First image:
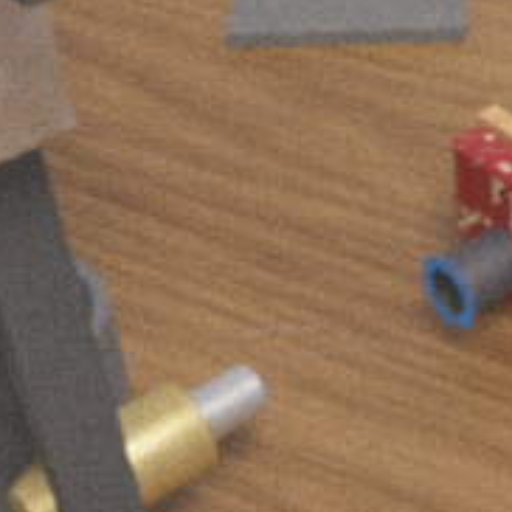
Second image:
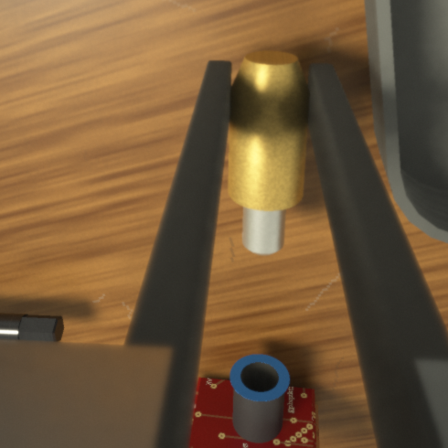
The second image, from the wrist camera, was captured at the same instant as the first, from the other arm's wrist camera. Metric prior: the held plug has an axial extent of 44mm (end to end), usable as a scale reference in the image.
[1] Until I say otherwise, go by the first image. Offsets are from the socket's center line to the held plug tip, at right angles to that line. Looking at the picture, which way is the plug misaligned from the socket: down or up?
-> Up

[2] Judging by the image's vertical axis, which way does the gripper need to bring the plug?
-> Down

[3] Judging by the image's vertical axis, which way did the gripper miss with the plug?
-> Up

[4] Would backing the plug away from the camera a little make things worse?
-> No

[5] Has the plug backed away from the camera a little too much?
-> No

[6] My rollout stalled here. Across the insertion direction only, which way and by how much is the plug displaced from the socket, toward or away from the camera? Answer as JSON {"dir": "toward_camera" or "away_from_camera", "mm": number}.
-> {"dir": "toward_camera", "mm": 4.2}
